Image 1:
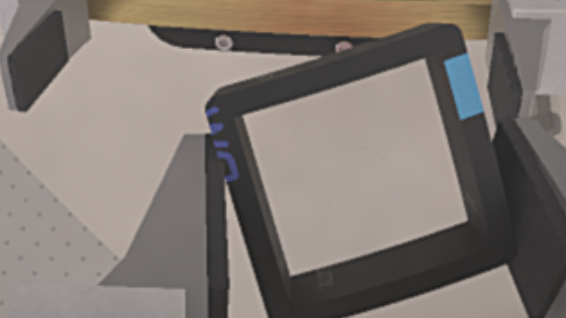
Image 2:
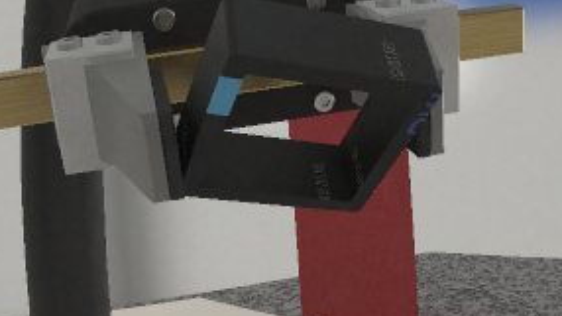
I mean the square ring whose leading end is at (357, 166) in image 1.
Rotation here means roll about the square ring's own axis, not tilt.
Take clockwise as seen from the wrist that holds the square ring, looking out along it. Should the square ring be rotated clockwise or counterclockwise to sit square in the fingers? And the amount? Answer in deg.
Clockwise, 16 degrees

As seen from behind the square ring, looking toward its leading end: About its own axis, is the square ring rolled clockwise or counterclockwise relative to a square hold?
Counterclockwise

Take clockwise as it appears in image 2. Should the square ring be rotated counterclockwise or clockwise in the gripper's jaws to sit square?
Counterclockwise
